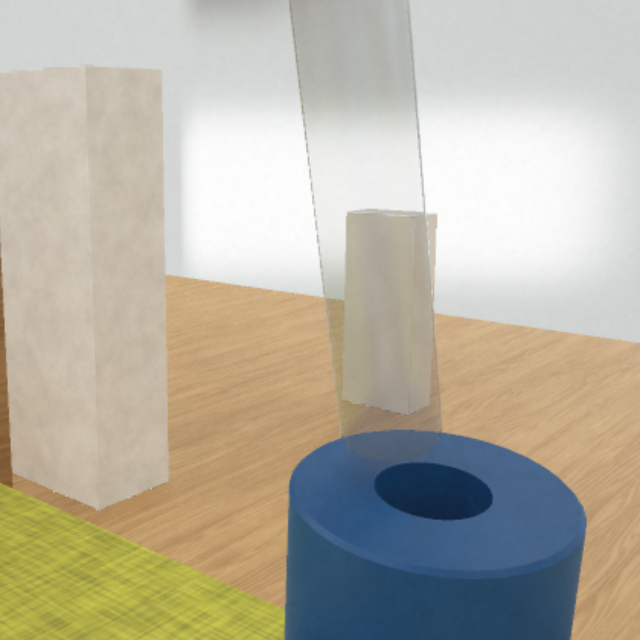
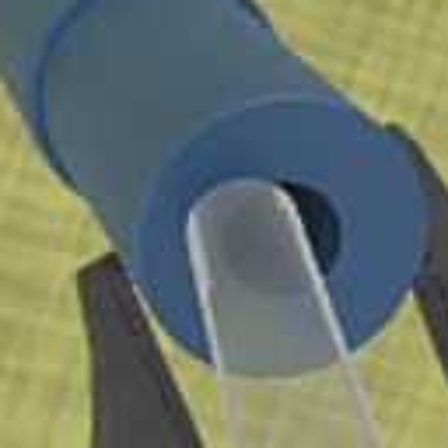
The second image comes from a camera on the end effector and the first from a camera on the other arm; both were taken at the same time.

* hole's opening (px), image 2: [282, 240]
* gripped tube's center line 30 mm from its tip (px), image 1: [355, 73]
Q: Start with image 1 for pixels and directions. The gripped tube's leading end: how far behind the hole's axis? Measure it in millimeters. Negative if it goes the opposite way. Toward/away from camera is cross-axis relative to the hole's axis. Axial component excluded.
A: 3
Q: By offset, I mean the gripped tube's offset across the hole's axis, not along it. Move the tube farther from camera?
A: No
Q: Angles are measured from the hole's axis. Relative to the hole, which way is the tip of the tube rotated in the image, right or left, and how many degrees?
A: Right, 8 degrees
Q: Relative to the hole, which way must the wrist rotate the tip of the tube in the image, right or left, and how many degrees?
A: Left, 8 degrees
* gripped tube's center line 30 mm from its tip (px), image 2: [298, 420]
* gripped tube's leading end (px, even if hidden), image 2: [242, 226]
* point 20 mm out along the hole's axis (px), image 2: [362, 335]
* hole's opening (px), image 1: [432, 489]
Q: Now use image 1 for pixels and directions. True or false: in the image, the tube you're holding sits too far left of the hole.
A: True
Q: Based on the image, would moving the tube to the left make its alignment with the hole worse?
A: Yes
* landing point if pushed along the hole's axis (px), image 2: [233, 214]
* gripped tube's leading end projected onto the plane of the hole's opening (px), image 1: [389, 467]
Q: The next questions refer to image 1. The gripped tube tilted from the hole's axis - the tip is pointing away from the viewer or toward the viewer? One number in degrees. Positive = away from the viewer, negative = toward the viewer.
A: 4
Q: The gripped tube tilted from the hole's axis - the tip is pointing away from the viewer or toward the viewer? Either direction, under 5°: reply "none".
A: none
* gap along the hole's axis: 3 mm
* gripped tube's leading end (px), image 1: [391, 438]
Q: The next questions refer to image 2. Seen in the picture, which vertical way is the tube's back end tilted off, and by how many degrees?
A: Down, 5°
